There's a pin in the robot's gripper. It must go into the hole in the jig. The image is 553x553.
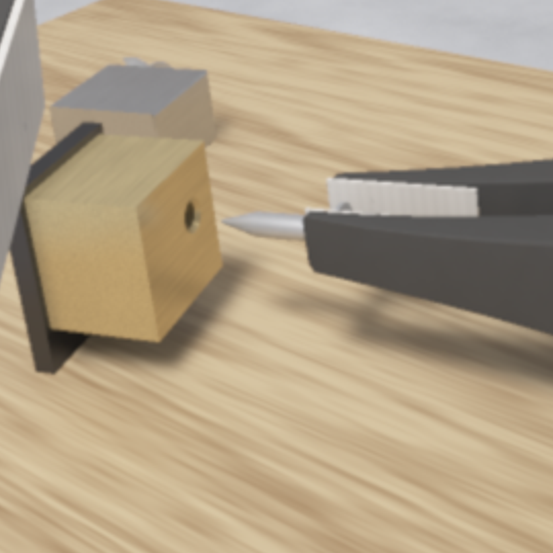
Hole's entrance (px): (192, 215)
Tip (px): (222, 221)
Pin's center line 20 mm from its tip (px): (302, 228)
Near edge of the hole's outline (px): (186, 214)
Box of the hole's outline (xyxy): [186, 201, 198, 229]
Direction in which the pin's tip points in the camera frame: [-0.91, -0.04, 0.41]
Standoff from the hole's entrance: 8.1 mm
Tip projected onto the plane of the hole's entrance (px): (190, 218)

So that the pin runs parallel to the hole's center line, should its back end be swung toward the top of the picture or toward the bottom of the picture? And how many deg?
Down, 0.1°

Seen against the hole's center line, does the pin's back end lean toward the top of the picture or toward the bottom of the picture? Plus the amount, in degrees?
Up, 0.1°

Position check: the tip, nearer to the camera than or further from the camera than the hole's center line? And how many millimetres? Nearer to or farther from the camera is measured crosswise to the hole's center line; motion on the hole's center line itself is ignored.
Nearer, 0.8 mm

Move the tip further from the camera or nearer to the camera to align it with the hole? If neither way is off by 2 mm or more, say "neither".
neither
